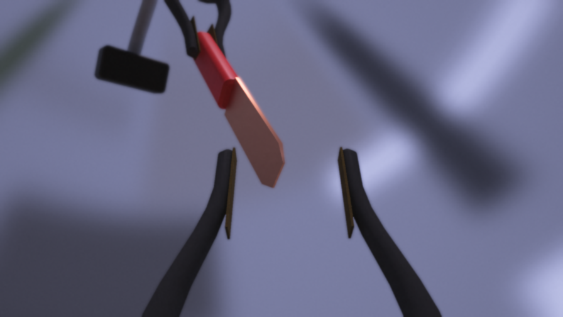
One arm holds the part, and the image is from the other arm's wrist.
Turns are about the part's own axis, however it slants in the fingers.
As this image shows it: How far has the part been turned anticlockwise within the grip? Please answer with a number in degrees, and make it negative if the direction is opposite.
10

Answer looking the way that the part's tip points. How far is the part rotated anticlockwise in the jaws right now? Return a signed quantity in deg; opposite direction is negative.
-10

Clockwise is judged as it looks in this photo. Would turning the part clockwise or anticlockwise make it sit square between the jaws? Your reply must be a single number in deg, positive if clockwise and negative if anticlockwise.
10
